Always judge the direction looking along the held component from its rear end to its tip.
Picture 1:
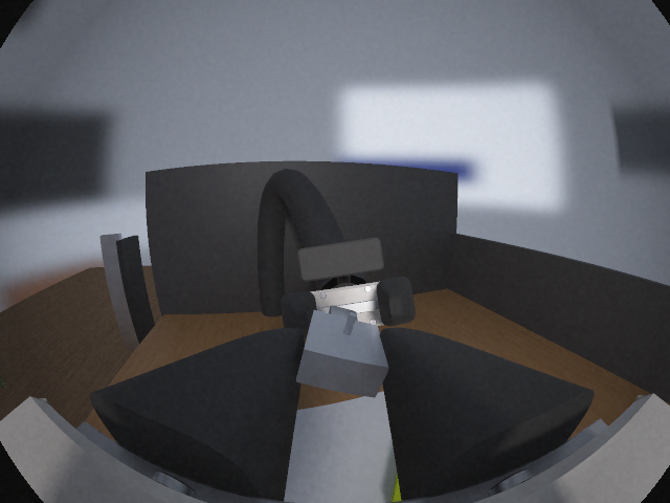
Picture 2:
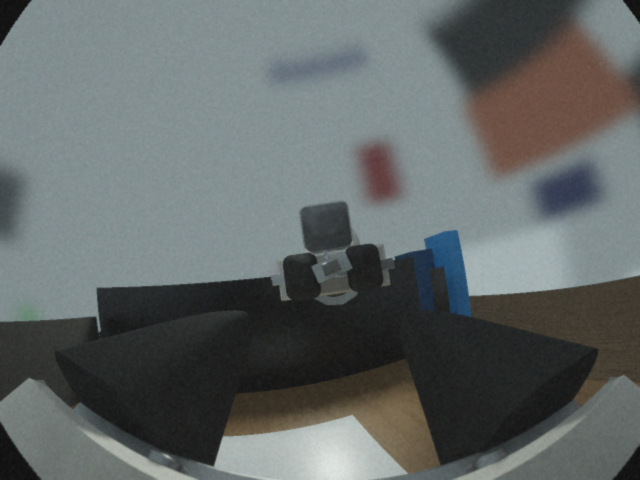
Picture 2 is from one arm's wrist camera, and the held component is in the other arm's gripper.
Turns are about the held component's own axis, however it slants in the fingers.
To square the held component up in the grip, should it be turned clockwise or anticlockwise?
anticlockwise
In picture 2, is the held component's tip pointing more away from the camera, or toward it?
toward
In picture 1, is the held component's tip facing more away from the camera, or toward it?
away
